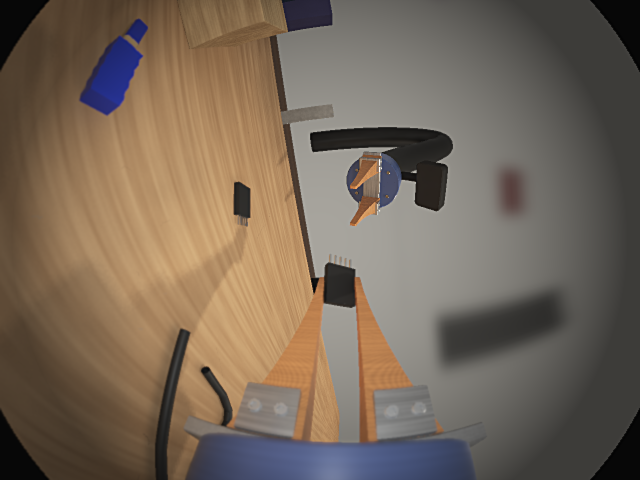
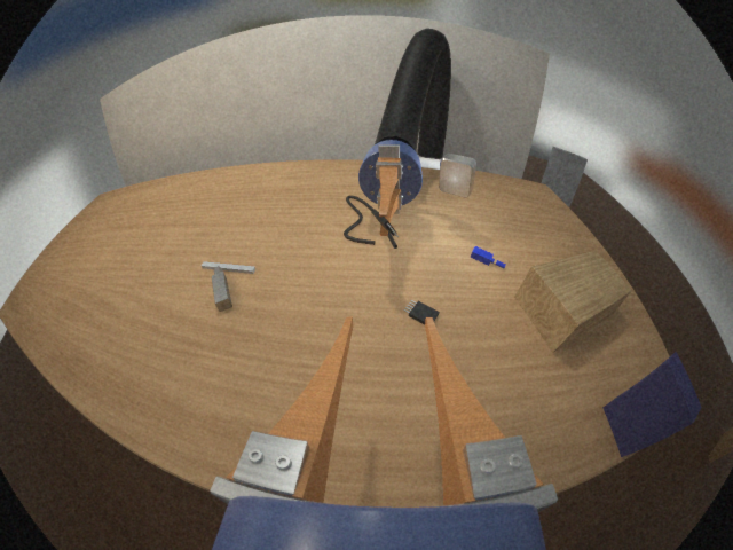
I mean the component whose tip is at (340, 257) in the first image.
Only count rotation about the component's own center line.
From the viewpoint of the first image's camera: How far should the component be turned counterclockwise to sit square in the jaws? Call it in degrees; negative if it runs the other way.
29.6

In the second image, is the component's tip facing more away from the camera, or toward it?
Toward
